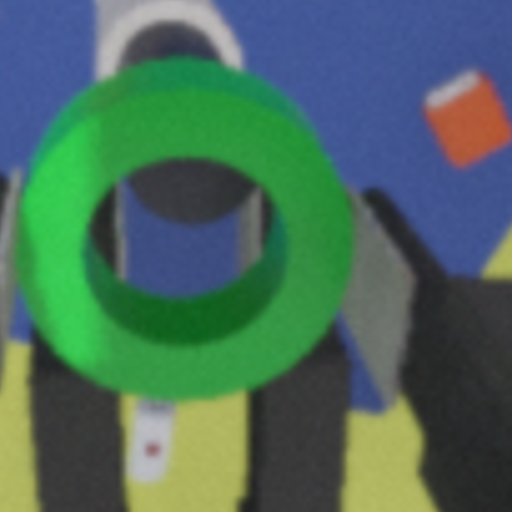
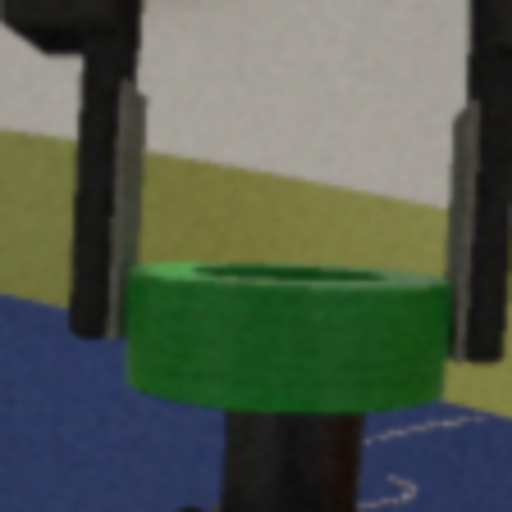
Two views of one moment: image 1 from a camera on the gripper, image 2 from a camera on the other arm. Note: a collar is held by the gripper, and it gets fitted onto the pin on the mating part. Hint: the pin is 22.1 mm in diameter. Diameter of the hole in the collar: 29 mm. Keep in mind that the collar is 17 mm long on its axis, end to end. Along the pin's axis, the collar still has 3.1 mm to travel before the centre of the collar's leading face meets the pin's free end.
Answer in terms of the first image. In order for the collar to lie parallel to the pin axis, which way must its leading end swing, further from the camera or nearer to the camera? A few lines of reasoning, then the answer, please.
If it were straight, the collar would be seen about 20° from end-on
It's seen about 22° from end-on
Its back end leans 22 - 20 = 2° further from the camera, so its leading end points nearer to the camera
Final answer: Further
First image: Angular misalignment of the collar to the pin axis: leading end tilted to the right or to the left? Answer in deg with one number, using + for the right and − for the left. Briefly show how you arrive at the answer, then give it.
Leading end at (180, 210)
10 mm back along its center line: (183, 236)
If it were straight, that would be at (185, 233)
The difference has a component of 2.6 px to the left
At about 6.93 px/mm, that's 2.6 / 6.93 = 0.4 mm
Its back end leans asin(0.4 / 10) = 2° that way, so its leading end points to the right
Final answer: +2
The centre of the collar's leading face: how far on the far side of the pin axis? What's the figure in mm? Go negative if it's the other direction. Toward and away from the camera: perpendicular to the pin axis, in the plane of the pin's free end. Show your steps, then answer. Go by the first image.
The first image: leading end at (180, 210), pin at (194, 157)
The second image: leading end at (285, 382), pin at (296, 396)
Let g be the gap along the axis, d the offset away from the first image's camera, and s the offset to the right in the first image
s ≈ -4.1 mm
In the first image it looks 7.2 mm out along the axis: 0.3 g + 0.95 d + 0.04 s = 7.2
In the second image it looks 2.0 mm out along the axis: 0.99 g - 0.13 d + 0.04 s = 2.0
Solving: g = 3.1 mm, d = 6.8 mm
Final answer: +6.8
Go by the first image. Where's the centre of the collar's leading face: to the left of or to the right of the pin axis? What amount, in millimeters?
Left, 4.1 mm
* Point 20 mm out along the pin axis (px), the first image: (206, 199)
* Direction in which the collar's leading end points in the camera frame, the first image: [0.01, -0.26, 0.97]
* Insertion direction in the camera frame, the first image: [-0.02, -0.21, 0.98]
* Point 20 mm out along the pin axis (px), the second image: (304, 270)
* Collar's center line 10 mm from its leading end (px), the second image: (287, 316)
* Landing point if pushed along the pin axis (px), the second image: (283, 402)
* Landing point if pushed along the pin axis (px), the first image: (179, 204)
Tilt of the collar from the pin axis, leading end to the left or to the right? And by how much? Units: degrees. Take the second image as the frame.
Right, 1°
